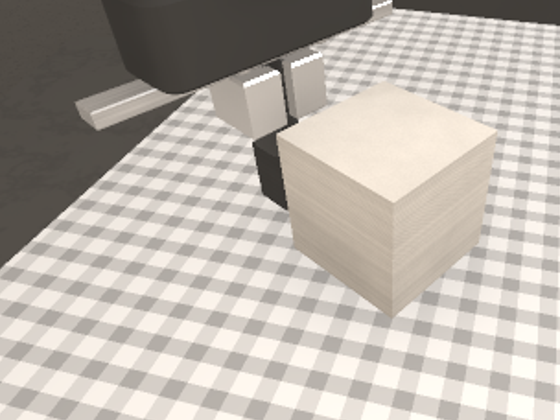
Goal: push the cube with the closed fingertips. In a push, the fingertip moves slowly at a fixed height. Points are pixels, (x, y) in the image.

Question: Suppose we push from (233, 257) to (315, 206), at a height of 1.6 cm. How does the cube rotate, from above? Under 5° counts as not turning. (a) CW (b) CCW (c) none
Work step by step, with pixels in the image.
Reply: In the image, it goes mostly right.
The center of mass is at (387, 194). Projected to the push's height, it's at (387, 218).
The push's line passes above the center of mass.
Pushing right, above the center of mass, turns it clockwise.
Answer: a
